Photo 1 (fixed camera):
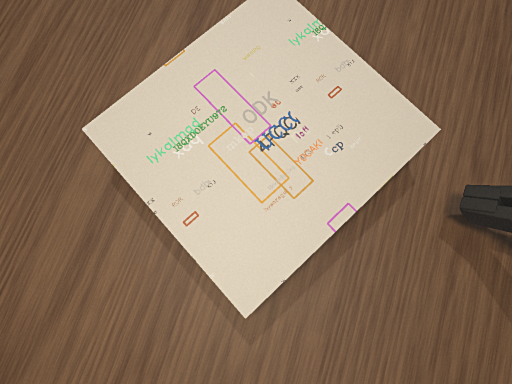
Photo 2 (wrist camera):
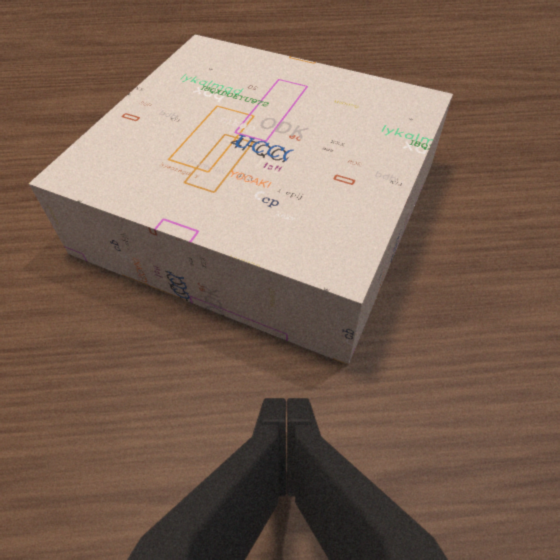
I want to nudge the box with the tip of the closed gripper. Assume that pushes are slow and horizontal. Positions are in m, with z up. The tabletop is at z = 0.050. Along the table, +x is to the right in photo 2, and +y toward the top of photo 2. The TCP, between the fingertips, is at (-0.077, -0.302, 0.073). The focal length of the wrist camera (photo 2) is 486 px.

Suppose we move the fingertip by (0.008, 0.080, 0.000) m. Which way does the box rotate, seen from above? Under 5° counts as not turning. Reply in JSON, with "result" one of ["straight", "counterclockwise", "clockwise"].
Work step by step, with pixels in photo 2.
The push goes from (286, 432) to (303, 251).
In photo 2, it goes mostly up.
The center of mass is at (259, 174).
The push's line passes right of the center of mass.
Pushing up, right of the center of mass, turns it counterclockwise.
Answer: {"result": "counterclockwise"}

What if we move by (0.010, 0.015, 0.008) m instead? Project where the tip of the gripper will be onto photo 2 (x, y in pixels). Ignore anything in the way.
(313, 381)
